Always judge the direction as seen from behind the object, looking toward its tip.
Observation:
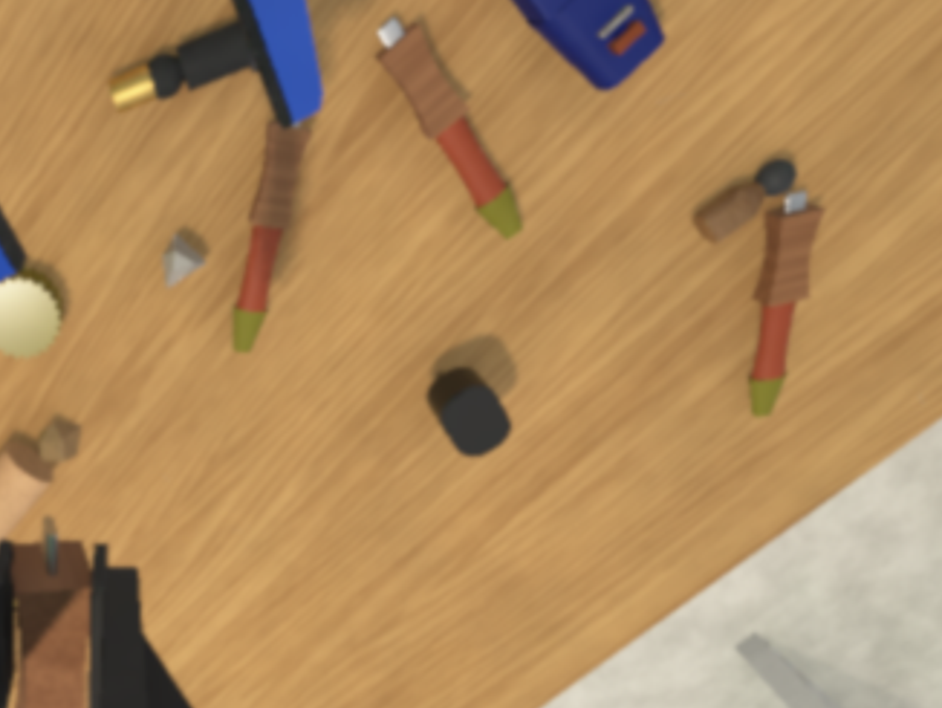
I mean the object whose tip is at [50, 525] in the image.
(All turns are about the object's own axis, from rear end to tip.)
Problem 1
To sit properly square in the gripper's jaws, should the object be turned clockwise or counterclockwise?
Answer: Counterclockwise
